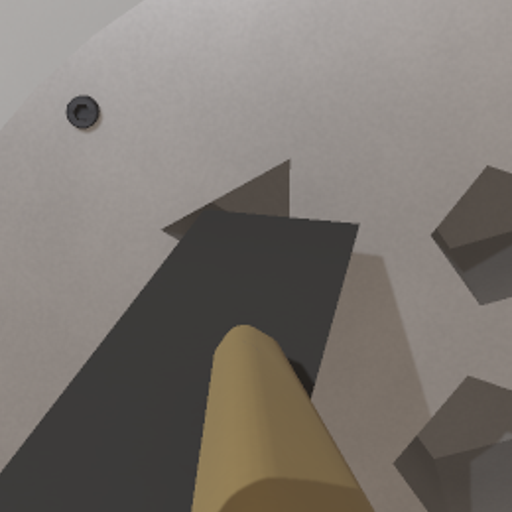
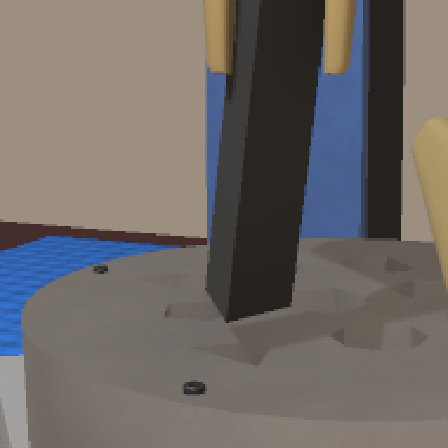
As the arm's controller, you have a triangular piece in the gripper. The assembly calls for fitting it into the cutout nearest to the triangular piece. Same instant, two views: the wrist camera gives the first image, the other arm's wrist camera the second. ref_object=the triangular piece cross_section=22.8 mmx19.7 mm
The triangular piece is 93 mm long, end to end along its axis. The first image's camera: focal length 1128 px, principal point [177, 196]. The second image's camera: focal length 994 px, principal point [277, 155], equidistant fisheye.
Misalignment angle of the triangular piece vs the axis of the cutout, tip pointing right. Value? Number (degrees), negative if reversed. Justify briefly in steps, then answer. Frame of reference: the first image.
Tip at [278, 259]
50 mm back along its center line: [208, 407]
If it were straight, that would be at [267, 380]
The difference has a component of 58.7 px left
At about 9.6 px/mm, that's 58.7 / 9.6 = 6.1 mm
Its back end leans asin(6.1 / 50) = 7° that way, so its tip points right
Final answer: 7
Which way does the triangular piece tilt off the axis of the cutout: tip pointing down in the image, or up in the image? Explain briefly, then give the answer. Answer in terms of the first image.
Tip at [278, 259]
50 mm back along its center line: [208, 407]
If it were straight, that would be at [267, 380]
The difference has a component of 31.2 px down in the image
At about 9.07 px/mm, that's 31.2 / 9.07 = 3.4 mm
Its back end leans asin(3.4 / 50) = 4° that way, so its tip points up in the image
Final answer: up
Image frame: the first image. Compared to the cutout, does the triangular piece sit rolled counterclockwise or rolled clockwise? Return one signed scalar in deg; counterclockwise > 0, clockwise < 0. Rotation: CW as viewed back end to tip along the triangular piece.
-33
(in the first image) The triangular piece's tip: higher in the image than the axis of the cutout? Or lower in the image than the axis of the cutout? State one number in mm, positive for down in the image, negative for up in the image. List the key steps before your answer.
Tip at [278, 259], cutout at [245, 231]
Gap along the axis ≈ 10.0 mm
Pushed straight in, it lands at [280, 243]
Its miss has a component of 10.8 px down in the image
Scale that way ≈ 6.27 px/mm
Offset = 10.8 / 6.27 = 1.7 mm
Final answer: 1.7
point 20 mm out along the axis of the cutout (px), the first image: [238, 264]
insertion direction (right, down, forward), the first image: [0.11, -0.20, 0.97]
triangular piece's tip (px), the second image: [241, 305]
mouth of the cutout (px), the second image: [240, 350]
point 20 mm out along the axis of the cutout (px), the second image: [240, 271]
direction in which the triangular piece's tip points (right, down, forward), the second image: [-0.11, 0.97, 0.20]
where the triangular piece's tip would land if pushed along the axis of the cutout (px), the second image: [241, 343]
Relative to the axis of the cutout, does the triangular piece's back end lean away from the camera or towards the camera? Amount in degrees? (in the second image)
towards, 6°
